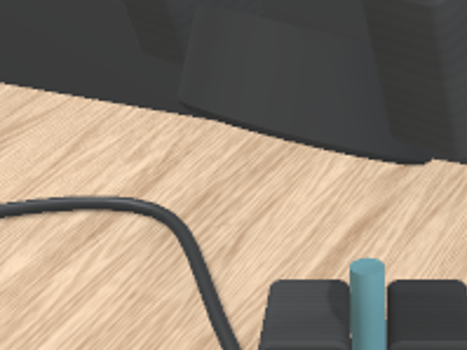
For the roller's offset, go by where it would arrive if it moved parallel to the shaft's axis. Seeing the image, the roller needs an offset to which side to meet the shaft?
The right

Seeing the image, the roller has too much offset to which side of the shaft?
The left

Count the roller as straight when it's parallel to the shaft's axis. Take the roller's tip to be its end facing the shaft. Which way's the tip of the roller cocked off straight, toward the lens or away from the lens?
Toward

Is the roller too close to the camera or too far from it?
Too far

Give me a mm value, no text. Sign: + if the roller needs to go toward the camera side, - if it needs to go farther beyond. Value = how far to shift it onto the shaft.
1.4

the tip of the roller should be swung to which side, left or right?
right

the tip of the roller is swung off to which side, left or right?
left

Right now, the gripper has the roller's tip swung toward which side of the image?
Left
